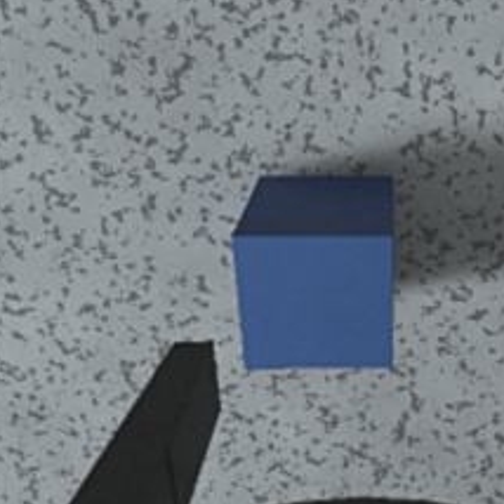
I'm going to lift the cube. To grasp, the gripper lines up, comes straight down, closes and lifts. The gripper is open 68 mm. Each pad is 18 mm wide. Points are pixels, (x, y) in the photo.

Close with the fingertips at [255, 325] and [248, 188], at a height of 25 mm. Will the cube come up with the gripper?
Yes
